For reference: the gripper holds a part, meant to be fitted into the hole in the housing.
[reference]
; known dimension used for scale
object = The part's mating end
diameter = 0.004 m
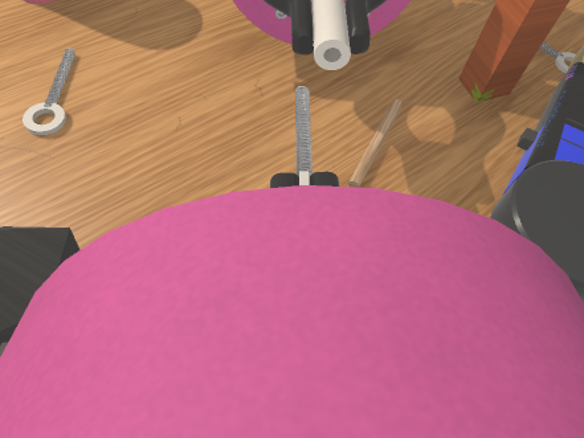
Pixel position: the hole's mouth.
x=332, y=55
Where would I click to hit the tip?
x=302, y=90
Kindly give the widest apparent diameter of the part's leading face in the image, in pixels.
14 px
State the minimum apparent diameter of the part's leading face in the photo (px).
11 px
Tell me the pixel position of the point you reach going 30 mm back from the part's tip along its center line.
x=304, y=176
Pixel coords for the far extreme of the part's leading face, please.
x=302, y=96
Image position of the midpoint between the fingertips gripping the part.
x=304, y=183
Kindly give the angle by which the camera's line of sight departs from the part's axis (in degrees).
41 deg
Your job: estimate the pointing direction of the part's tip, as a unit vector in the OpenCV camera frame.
[-0.05, -0.83, 0.56]
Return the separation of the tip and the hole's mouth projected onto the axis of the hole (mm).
17.7 mm
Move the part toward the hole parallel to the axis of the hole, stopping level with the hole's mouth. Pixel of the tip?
x=300, y=50
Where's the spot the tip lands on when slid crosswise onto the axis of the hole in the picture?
x=335, y=95
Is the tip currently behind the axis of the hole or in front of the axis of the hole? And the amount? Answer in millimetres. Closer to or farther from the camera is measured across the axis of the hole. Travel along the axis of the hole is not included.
in front, 2.4 mm
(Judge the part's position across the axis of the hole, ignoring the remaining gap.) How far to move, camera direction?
2.4 mm away from the camera.
